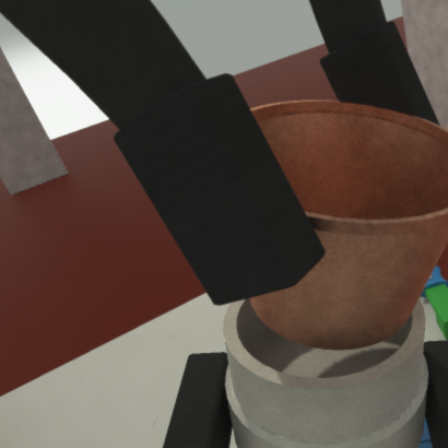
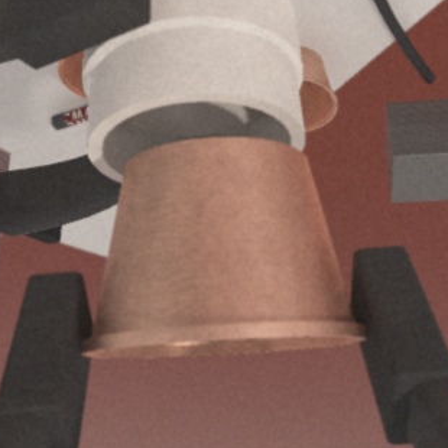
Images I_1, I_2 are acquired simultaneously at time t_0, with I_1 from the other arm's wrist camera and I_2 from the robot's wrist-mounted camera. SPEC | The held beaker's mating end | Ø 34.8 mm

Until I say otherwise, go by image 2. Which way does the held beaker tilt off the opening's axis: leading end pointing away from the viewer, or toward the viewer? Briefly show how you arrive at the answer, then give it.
If it were straight, the held beaker would be seen about 65° from end-on
It's seen about 73° from end-on
Its back end leans 73 - 65 = 8° away from the viewer, so its leading end points toward the viewer
So: Toward
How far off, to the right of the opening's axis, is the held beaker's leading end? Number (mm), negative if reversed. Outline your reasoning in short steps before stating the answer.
Leading end at [216, 168], opening at [197, 150]
Gap along the axis ≈ 4.1 mm
Pushed straight in, it lands at [215, 149]
Its miss has a component of 18.0 px to the right
Scale that way ≈ 5.13 px/mm
Offset = 18.0 / 5.13 = 3.5 mm
So: 3.5
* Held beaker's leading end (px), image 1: [331, 288]
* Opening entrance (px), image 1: [324, 313]
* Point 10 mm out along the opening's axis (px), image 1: [322, 273]
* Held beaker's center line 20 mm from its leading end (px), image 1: [341, 208]
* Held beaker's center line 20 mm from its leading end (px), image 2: [221, 274]
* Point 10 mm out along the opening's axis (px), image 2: [199, 197]
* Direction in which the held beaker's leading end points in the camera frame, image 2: [-0.05, -0.92, 0.39]
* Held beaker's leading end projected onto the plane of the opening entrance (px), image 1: [332, 304]
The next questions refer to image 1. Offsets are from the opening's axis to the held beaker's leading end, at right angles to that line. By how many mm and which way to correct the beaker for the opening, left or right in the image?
1.7 mm left
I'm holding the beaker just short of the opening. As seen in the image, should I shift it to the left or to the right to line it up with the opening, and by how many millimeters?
To the left, 1.7 mm
